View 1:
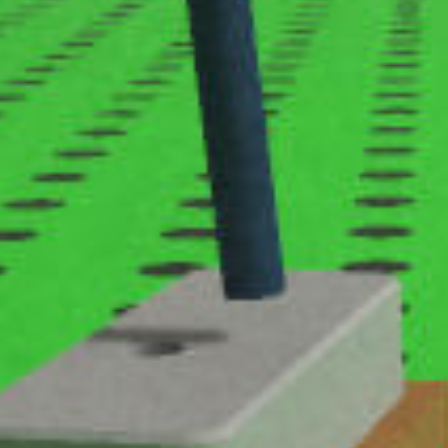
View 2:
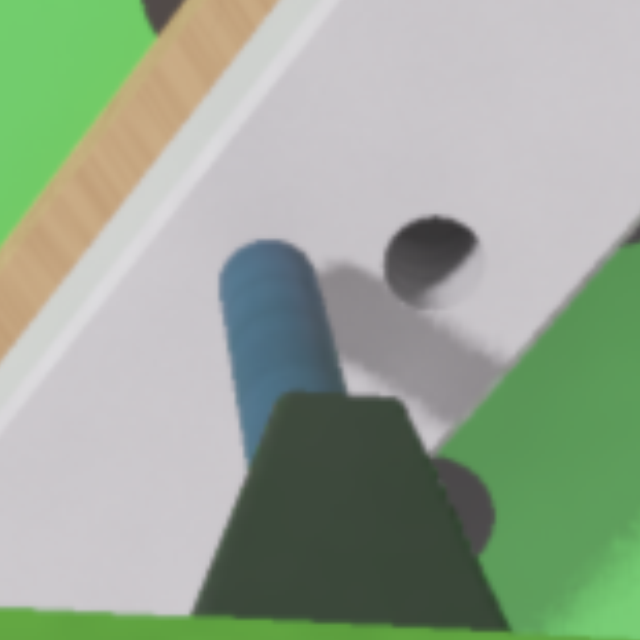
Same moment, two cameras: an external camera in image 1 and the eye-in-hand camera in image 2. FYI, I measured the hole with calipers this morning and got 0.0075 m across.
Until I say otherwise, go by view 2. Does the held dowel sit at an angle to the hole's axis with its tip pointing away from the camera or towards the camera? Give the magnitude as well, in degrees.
towards, 1°
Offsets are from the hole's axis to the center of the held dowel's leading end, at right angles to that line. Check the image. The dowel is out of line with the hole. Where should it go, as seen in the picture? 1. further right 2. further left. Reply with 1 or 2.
1
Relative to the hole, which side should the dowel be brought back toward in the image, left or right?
Right
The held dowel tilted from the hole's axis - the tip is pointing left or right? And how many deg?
left, 6°
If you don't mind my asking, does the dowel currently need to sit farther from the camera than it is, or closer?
farther
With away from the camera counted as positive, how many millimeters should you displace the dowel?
1 mm
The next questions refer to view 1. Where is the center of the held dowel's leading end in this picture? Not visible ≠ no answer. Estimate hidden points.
(255, 293)
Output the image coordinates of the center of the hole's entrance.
(152, 349)
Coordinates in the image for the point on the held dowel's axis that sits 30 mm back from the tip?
(222, 29)
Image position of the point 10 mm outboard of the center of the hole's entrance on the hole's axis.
(150, 260)
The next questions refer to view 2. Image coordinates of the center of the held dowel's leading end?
(267, 285)
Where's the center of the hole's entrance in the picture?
(434, 263)
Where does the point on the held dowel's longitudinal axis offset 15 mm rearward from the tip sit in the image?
(287, 378)
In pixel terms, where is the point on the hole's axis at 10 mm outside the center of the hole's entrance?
(442, 318)
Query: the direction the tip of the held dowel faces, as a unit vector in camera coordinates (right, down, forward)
[-0.11, -0.44, 0.89]
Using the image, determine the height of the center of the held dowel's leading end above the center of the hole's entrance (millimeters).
5 mm
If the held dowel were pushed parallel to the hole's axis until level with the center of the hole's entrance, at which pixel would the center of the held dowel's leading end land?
(269, 256)
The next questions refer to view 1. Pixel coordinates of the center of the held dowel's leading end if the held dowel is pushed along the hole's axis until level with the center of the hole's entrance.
(256, 338)
